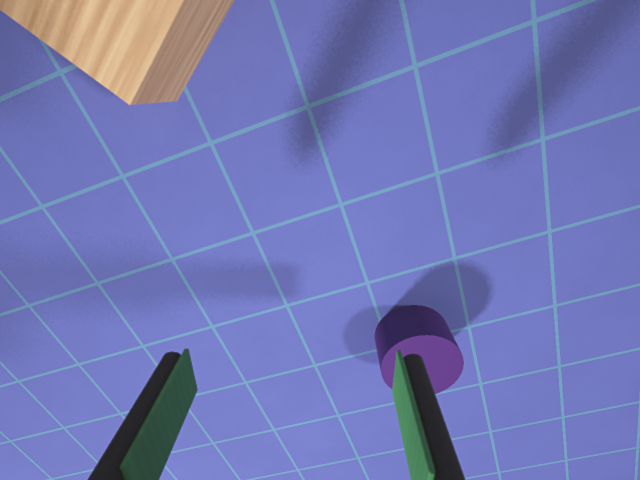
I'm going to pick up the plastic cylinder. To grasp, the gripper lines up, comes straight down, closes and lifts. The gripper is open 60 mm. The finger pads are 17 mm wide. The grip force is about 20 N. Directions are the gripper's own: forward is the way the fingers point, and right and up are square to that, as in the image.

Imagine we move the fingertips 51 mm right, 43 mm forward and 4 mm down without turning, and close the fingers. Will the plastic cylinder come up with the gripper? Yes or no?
No
